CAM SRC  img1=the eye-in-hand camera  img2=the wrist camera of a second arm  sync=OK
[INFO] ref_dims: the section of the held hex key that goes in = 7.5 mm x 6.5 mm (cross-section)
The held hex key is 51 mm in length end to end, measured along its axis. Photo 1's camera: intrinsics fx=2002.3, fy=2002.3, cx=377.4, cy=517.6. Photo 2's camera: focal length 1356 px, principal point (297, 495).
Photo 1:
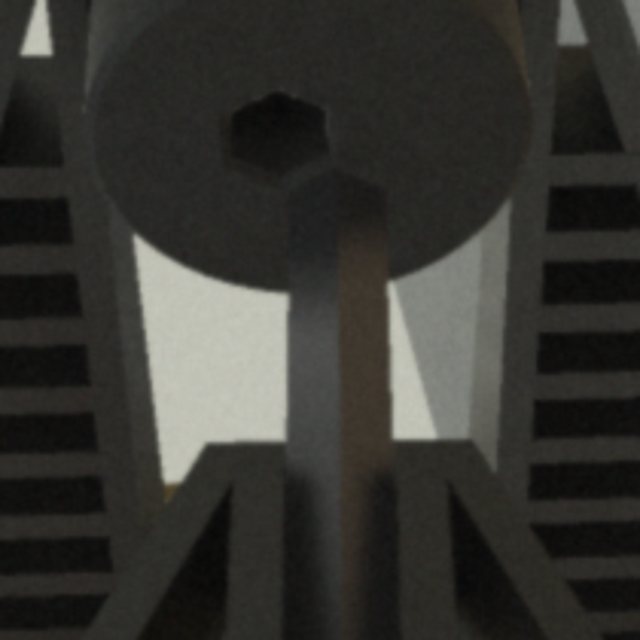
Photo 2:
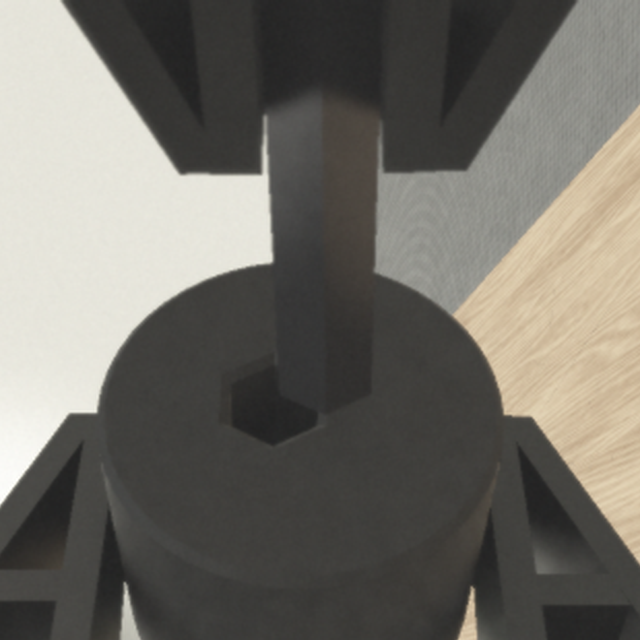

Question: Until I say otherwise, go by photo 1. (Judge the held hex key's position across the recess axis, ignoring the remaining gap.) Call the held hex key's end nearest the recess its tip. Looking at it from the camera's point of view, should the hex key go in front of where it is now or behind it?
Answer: front
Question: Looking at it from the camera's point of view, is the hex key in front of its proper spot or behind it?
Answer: behind
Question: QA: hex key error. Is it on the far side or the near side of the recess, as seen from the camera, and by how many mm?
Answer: Far side, 2 mm
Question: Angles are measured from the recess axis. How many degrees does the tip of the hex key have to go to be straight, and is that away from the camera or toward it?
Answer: 3°, toward the camera
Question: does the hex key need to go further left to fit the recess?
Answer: yes
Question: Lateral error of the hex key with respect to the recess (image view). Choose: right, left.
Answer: Right
